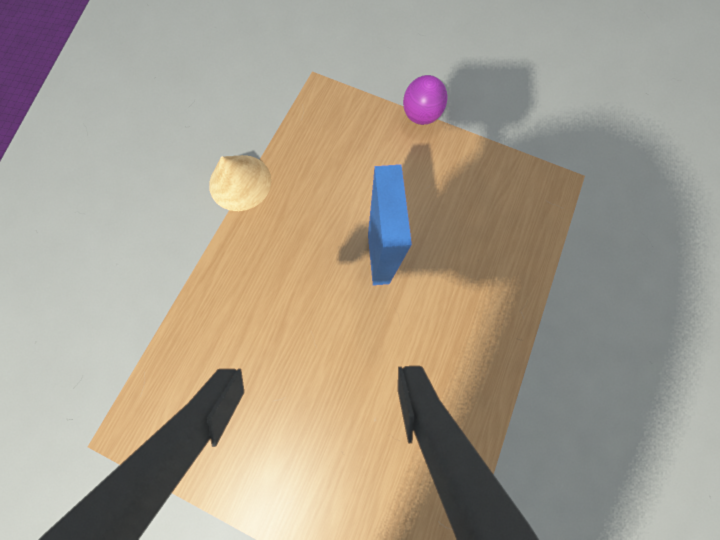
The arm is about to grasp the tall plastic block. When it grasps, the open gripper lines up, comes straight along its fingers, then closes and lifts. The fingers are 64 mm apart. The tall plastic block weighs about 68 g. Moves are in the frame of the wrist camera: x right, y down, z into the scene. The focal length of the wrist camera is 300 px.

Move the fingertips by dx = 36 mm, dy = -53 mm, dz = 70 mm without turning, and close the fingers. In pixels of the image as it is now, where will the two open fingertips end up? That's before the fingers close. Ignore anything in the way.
[340, 258] and [439, 257]

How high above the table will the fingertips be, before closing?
70 mm

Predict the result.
It's held firmly, and lifts cleanly.

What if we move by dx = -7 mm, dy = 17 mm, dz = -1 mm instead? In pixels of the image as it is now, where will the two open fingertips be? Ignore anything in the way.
[226, 422] and [381, 420]

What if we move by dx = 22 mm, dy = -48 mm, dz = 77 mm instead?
[319, 266] and [415, 265]

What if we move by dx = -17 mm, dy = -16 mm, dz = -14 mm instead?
[181, 350] and [355, 348]

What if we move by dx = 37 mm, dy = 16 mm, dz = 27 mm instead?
[337, 392] and [464, 390]

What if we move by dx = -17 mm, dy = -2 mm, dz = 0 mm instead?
[201, 374] and [356, 372]

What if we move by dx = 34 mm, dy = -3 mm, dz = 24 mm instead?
[331, 355] and [459, 353]
